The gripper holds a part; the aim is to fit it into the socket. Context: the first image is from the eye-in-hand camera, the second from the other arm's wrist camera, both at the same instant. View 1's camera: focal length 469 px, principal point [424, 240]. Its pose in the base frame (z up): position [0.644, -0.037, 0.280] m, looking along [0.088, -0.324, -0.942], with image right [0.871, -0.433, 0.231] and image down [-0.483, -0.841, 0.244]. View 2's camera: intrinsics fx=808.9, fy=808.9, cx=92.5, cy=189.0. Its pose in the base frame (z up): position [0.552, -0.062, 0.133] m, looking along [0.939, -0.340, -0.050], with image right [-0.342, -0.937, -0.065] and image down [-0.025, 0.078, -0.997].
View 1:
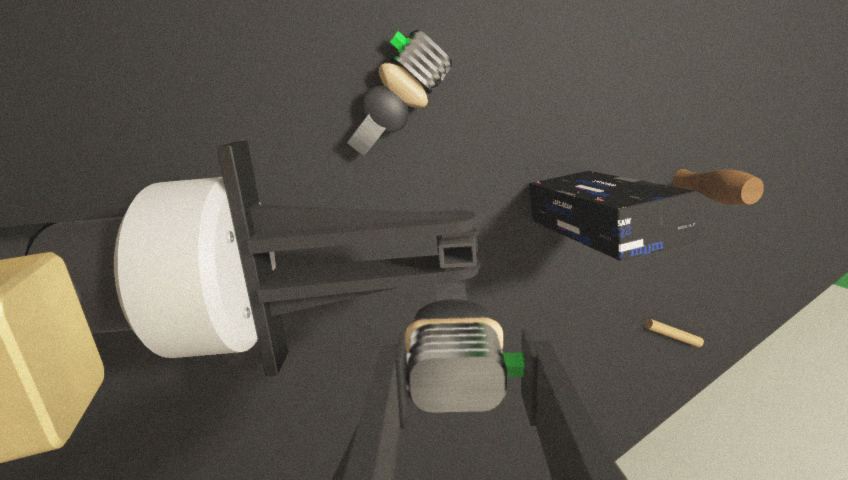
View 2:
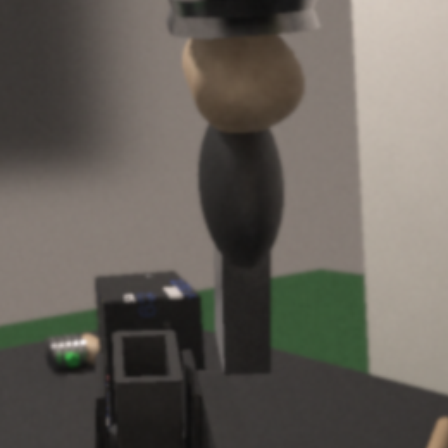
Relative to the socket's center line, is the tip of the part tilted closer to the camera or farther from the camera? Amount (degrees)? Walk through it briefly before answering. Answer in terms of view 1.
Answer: If it were straight, the part would be seen about 24° from end-on
It's seen about 22° from end-on
Its rear end leans 24 - 22 = 2° closer to the camera, so its tip points farther from the camera
=> Farther, 2 degrees
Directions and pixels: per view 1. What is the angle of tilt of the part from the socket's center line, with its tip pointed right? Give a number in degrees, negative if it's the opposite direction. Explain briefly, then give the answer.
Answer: Tip at [450, 290]
50 mm back along its center line: [454, 348]
If it were straight, that would be at [450, 352]
The difference has a component of 3.8 px right
At about 3.1 px/mm, that's 3.8 / 3.1 = 1.2 mm
Its rear end leans asin(1.2 / 50) = 1° that way, so its tip points left
=> -1
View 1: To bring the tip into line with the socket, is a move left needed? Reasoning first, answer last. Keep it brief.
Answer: Tip at [450, 290], socket at [457, 255]
Gap along the axis ≈ 1.8 mm
Pushed straight in, it lands at [450, 288]
Its miss has a component of 8.2 px left
Scale that way ≈ 2.36 px/mm
Offset = 8.2 / 2.36 = 3.5 mm
=> No
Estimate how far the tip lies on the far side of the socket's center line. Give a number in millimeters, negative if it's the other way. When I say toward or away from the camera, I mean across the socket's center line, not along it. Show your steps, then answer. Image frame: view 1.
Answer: View 1: tip at [450, 290], socket at [457, 255]
View 2: tip at [242, 355], socket at [146, 354]
Let g be the gap along the axis, d the offset away from view 1's camera, and s the offset to the right in view 1
s ≈ -3.5 mm
In view 1 it looks 14.6 mm out along the axis: 0.33 g + 0.94 d + 0.02 s = 14.6
In view 2 it looks -0.2 mm out along the axis: 0.86 g + 0.52 s = -0.2
Solving: g = 1.9 mm, d = 14.9 mm
=> 14.9
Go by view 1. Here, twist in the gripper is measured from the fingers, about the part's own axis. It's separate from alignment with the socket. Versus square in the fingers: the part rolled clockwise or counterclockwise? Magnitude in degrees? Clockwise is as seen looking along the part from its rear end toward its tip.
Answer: 0 degrees
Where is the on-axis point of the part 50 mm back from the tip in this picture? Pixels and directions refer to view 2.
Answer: [237, 29]
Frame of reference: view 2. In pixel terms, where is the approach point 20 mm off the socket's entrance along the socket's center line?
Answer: [143, 240]
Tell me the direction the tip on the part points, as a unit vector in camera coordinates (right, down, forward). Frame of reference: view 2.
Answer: [0.07, 0.95, 0.31]
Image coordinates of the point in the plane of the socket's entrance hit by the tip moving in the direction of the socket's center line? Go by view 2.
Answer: [242, 365]
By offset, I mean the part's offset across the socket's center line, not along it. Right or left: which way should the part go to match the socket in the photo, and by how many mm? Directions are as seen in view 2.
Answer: Left, 15.1 mm
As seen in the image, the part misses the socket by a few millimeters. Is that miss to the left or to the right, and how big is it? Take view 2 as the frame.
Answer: To the right, 15.1 mm
